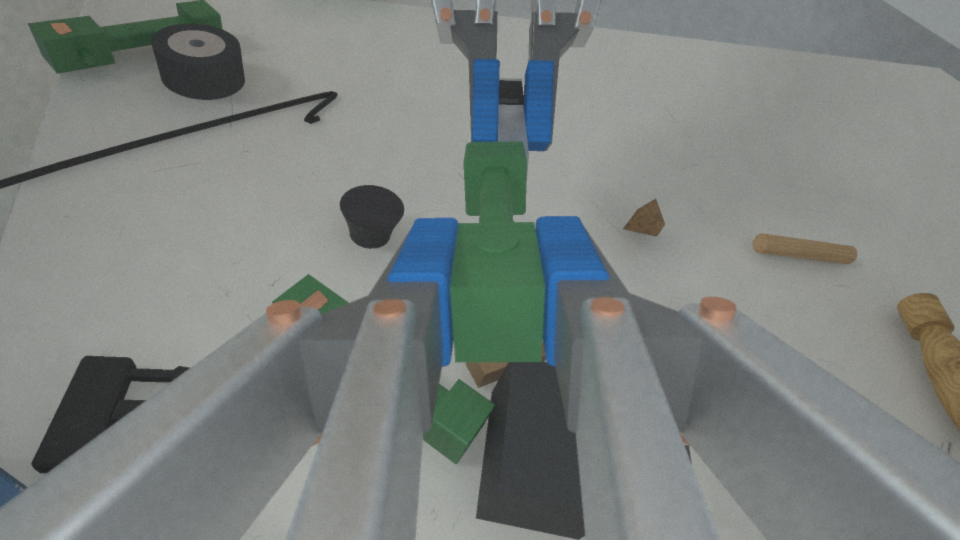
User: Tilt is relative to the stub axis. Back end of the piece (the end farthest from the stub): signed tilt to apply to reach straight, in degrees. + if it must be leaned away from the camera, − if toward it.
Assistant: 9°

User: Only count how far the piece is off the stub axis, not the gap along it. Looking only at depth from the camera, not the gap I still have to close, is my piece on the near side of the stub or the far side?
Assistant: It's on the near side.

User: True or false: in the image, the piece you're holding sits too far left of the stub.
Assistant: True

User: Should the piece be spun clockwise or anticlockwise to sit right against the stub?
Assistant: clockwise

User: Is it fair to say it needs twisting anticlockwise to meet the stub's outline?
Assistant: No
